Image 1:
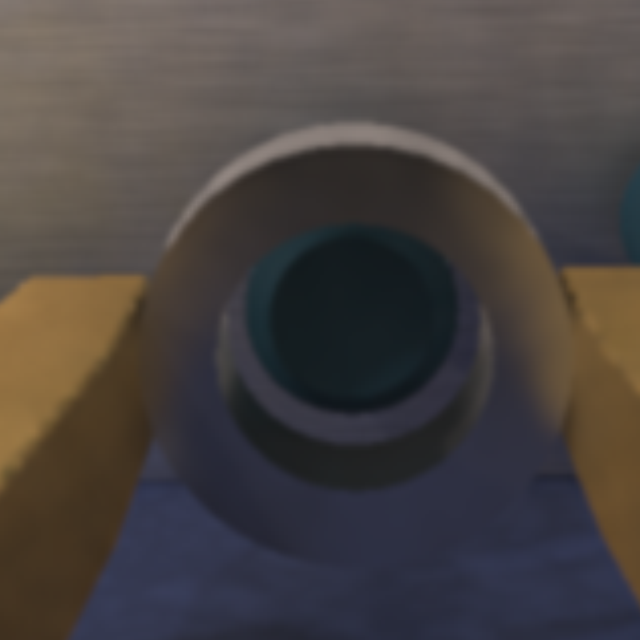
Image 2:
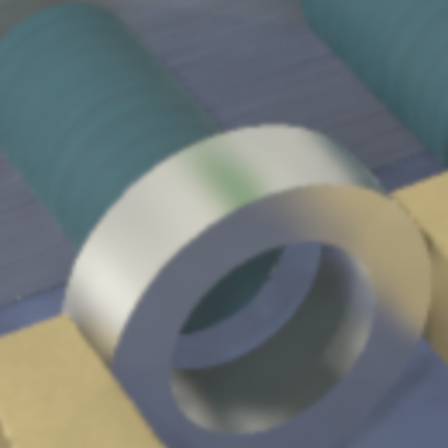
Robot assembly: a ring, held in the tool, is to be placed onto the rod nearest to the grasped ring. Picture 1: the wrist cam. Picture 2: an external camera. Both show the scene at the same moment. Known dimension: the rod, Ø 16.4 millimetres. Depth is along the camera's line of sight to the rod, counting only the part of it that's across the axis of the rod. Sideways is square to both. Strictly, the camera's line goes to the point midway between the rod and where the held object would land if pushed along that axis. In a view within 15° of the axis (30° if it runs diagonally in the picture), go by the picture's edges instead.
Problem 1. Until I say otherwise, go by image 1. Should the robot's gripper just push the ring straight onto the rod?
Yes. It's lined up and straight, so slide it straight on.
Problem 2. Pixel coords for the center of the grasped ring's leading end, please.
[353, 321]
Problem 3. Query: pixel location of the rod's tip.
[351, 317]
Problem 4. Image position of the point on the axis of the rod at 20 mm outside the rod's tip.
[352, 406]
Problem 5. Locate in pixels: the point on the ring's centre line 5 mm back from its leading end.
[354, 340]
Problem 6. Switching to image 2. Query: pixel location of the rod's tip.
[211, 268]
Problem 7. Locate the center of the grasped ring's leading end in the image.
[222, 276]
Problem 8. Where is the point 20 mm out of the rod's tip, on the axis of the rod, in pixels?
[326, 408]
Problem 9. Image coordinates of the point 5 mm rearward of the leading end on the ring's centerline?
[250, 310]
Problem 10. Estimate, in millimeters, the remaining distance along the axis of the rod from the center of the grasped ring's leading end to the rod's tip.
1.7 mm
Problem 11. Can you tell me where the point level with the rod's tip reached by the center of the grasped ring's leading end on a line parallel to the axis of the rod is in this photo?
[213, 265]
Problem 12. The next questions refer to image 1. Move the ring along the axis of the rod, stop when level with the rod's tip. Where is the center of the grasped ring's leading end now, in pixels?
[353, 315]
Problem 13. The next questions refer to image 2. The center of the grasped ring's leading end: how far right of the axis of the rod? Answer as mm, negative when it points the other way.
0.3
